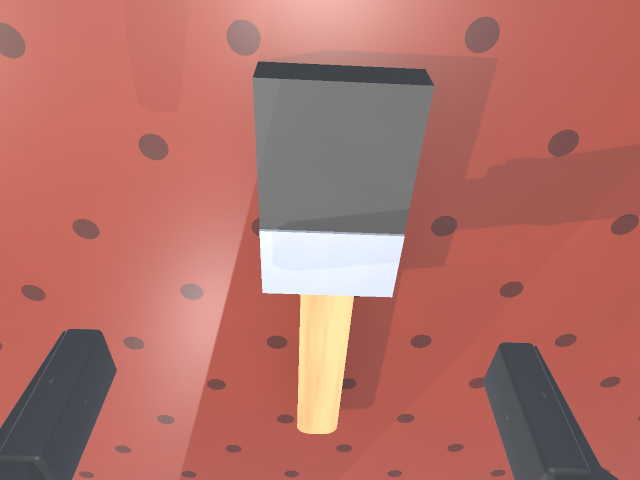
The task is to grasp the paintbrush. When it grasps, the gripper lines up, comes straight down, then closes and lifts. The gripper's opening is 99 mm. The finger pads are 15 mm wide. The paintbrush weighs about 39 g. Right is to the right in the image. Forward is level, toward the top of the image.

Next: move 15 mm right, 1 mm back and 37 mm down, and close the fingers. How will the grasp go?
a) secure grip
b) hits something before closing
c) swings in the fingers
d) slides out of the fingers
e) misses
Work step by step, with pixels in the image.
Open fingertips: (201, 258) and (503, 269)
Their height above the table: 9 mm
Way in: clear.
The fingers overlap it by 4 mm from their tips.
Width at the pads: 43 mm
Once gripped, the pads press on it head-on.
Weight: about 39 g
Center of mass: (327, 273), 6 mm horizontally from the middle of where it's gripped
The pads can hold that.
Answer: a
